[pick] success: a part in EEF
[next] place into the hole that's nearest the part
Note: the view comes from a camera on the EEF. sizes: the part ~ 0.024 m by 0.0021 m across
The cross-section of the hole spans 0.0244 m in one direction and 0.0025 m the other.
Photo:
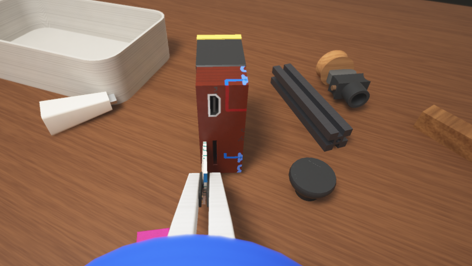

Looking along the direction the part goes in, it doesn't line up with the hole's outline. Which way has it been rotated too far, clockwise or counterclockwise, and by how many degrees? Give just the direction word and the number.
clockwise 4.4

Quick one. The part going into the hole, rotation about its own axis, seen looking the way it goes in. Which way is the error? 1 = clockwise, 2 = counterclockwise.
1

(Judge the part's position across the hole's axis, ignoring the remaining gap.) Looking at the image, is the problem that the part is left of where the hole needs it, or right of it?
It's left of it.

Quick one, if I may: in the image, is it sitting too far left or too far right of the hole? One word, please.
left

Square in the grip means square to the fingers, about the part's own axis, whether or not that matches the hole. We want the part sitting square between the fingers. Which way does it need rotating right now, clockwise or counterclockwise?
It needs rotating counterclockwise, by 4.4°.

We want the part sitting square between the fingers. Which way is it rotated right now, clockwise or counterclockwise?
Right now it's rotated clockwise, by 4.4°.
